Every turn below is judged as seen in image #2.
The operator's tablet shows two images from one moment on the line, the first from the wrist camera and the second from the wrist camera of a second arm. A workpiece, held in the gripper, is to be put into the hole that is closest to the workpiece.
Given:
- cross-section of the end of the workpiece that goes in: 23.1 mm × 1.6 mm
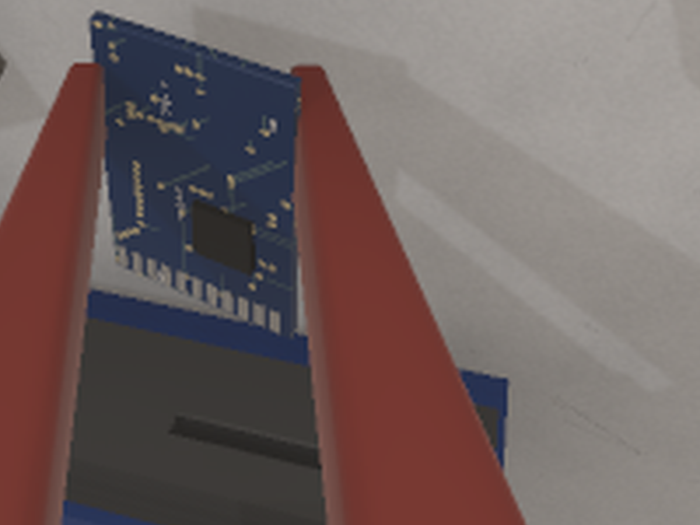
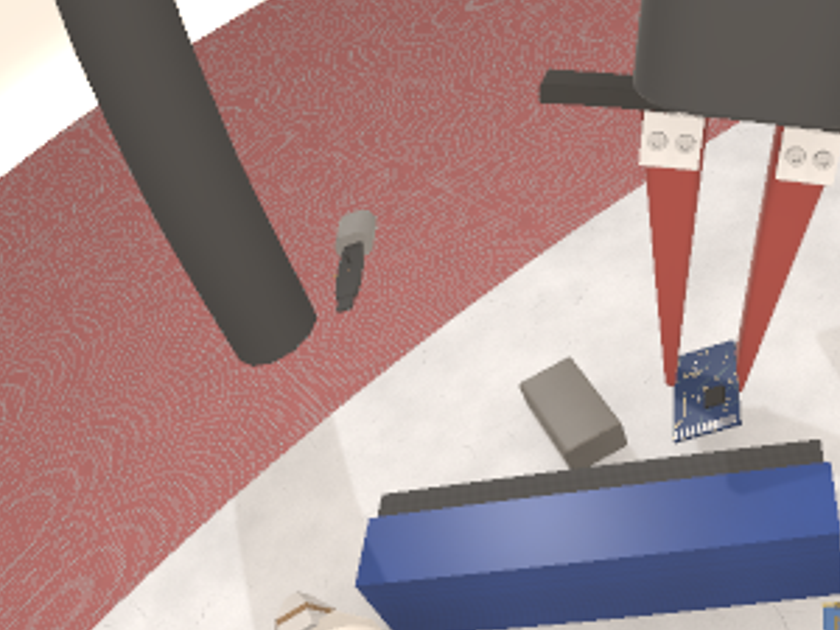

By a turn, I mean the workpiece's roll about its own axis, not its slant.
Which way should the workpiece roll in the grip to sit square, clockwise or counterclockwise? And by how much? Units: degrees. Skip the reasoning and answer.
27° clockwise
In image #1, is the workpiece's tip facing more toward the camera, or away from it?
Away
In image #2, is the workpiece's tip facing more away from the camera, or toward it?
Toward
